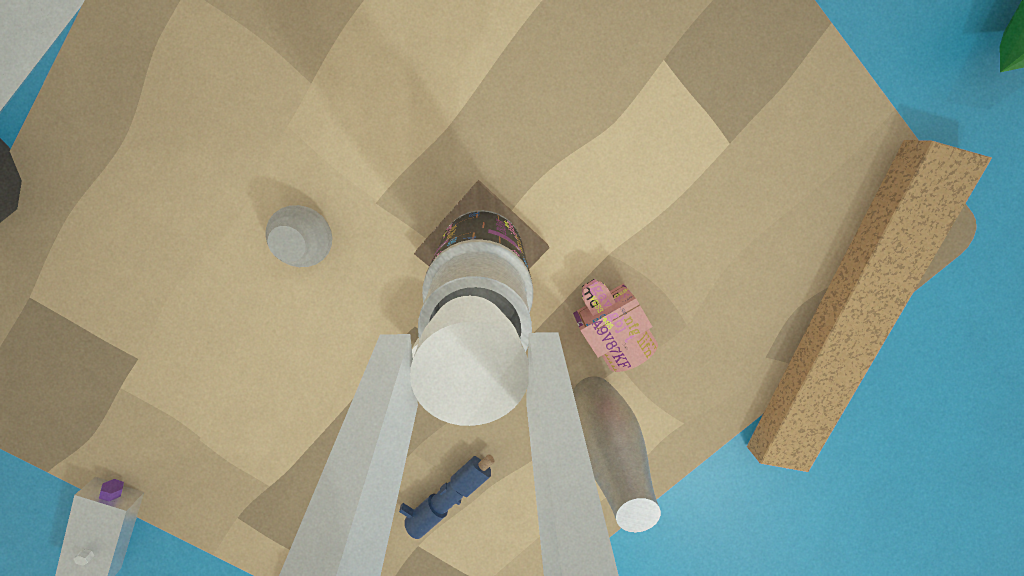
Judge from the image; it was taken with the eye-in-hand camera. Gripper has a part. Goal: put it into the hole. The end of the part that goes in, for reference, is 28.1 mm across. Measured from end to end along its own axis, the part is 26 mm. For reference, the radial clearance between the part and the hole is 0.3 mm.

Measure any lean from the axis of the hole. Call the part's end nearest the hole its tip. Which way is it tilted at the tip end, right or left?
left

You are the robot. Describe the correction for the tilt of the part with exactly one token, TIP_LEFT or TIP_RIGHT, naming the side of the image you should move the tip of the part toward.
TIP_RIGHT

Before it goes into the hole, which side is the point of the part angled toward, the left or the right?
It's angled toward the left.

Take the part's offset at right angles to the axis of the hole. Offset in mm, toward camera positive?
0.9 mm

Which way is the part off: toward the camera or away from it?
Toward the camera, 0.9 mm.

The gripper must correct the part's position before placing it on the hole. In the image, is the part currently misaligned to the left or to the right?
To the left

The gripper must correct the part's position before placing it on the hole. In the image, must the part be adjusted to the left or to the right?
To the right

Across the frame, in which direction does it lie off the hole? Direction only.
left
